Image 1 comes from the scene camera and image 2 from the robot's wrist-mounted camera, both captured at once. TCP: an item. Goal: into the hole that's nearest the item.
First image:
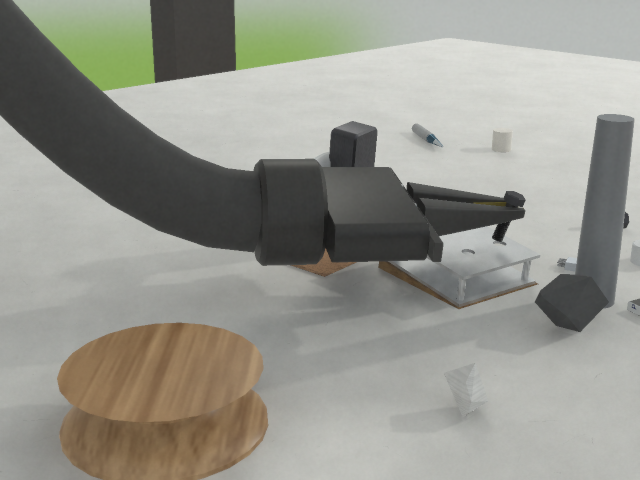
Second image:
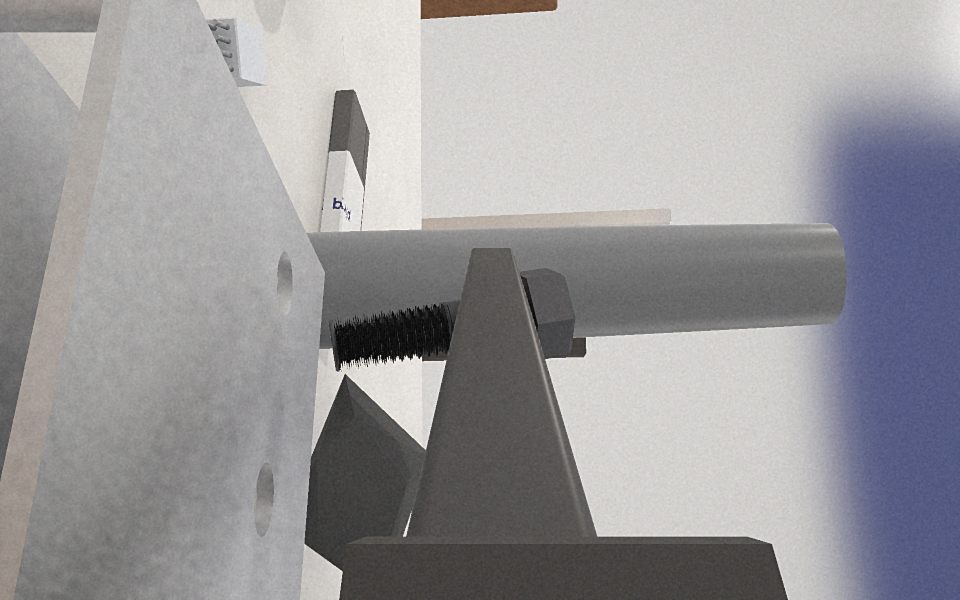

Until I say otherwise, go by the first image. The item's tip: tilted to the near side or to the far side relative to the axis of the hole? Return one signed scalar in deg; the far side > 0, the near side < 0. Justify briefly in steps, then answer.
Tip at (496, 239)
30 mm back along its center line: (513, 200)
If it were straight, that would be at (503, 199)
The difference has a component of 1.1 px to the far side
At about 0.54 px/mm, that's 1.1 / 0.54 = 2.0 mm
Its rear end leans asin(2.0 / 30) = 4° that way, so its tip points to the near side
Final answer: -4
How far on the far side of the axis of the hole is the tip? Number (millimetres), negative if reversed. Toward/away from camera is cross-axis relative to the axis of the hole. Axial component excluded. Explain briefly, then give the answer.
The first image: tip at (496, 239), hole at (499, 243)
The second image: tip at (332, 345), hole at (285, 284)
Let g be the gap along the axis, d the offset away from the first image's camera, and s the offset to the right in the first image
s ≈ -2.3 mm
In the first image it looks 2.5 mm out along the axis: 0.91 g + 0.41 d = 2.5
In the second image it looks 8.9 mm across the axis (down is positive): -0.94 d - 0.35 s = 8.9
Solving: g = 6.6 mm, d = -8.6 mm
Final answer: -8.6
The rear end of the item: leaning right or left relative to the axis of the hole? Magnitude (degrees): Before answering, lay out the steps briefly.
Tip at (496, 239)
30 mm back along its center line: (513, 200)
If it were straight, that would be at (503, 199)
The difference has a component of 10.6 px right
At about 1.51 px/mm, that's 10.6 / 1.51 = 7.0 mm
Its rear end leans asin(7.0 / 30) = 13° that way, so its tip points left
Final answer: 13 degrees right
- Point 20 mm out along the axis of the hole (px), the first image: (503, 217)
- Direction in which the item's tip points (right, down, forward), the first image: [-0.30, 0.87, 0.40]
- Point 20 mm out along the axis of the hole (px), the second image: (424, 284)
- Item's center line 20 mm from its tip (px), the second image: (467, 324)
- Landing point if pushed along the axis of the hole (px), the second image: (286, 345)
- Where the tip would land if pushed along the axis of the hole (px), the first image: (495, 247)
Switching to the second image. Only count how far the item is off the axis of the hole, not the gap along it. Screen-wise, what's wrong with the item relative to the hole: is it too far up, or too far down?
It's too far down on the screen.
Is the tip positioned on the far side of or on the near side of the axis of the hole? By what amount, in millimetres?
1.1 mm to the far side
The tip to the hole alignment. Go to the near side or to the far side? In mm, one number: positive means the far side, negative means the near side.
-1.1
